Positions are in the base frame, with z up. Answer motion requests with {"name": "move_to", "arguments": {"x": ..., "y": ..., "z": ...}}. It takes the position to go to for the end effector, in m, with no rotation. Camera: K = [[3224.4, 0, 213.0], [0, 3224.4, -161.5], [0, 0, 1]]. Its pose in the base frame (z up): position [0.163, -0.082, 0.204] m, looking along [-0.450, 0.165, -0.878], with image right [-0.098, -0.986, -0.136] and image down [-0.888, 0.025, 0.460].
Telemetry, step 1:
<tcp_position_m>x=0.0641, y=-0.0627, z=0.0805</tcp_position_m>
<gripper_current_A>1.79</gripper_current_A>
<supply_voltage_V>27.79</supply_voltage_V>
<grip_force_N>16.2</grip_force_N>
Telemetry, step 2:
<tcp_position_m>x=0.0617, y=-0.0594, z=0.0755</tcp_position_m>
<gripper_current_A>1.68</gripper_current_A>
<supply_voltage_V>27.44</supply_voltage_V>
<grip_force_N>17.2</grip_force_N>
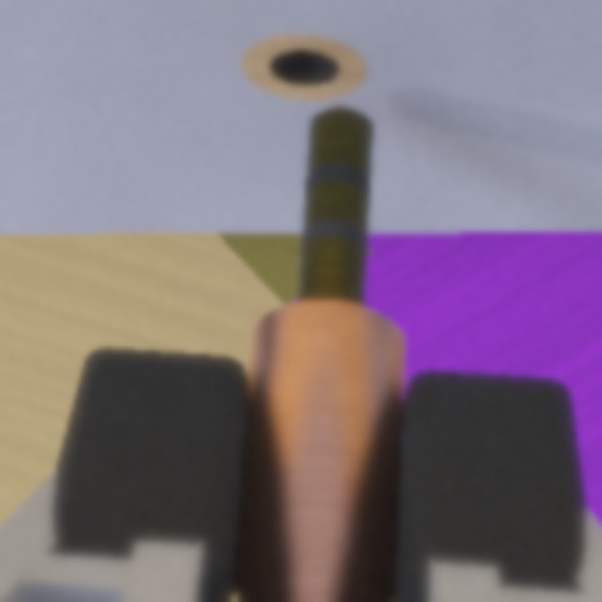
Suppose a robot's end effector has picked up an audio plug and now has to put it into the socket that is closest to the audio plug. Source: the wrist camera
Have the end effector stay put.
{"name": "move_to", "arguments": {"x": 0.0617, "y": -0.0594, "z": 0.0755}}
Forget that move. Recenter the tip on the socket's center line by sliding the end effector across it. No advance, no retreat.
{"name": "move_to", "arguments": {"x": 0.0633, "y": -0.0575, "z": 0.0763}}
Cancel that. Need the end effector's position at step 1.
x=0.0641, y=-0.0627, z=0.0805
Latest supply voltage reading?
27.44 V
